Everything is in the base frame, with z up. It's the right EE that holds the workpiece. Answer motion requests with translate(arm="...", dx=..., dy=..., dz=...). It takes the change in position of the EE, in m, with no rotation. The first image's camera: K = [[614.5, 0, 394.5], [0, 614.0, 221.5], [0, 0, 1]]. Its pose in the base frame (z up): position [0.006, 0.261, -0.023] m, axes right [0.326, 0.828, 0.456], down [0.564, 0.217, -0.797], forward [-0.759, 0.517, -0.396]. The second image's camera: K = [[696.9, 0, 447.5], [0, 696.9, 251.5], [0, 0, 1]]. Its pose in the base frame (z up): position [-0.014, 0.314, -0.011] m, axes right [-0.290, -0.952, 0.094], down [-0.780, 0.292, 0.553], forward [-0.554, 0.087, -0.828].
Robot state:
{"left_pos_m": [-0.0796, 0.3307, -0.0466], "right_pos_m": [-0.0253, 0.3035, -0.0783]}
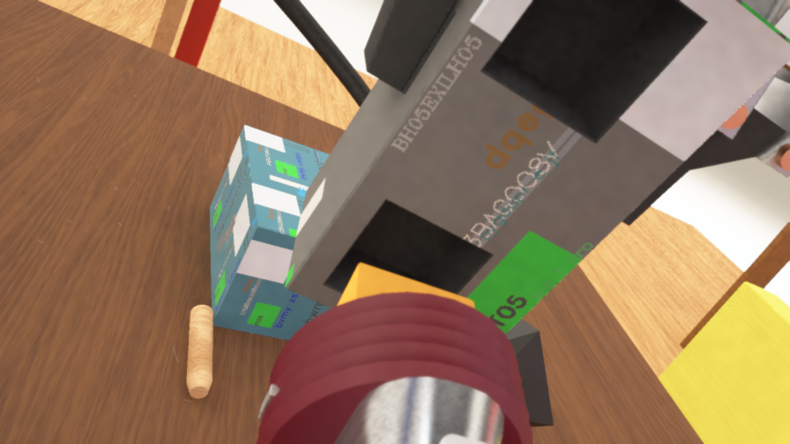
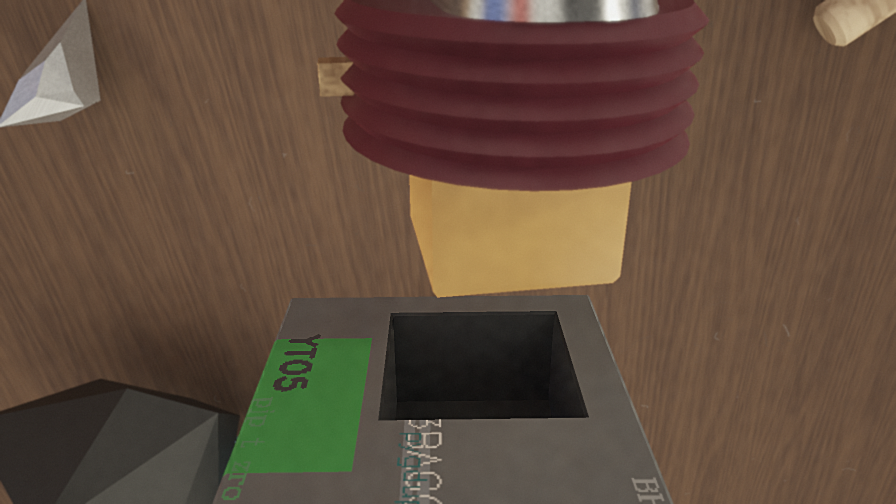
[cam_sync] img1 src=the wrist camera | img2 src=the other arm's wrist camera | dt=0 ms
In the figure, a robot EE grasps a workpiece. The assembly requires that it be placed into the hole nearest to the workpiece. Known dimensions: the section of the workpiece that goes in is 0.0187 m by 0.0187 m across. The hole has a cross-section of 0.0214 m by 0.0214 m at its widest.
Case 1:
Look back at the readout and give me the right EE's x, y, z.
[-0.0253, 0.3035, -0.0783]
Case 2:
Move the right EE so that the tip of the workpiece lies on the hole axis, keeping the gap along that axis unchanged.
translate(arm="right", dx=0.0008, dy=0.0027, dz=-0.0003)
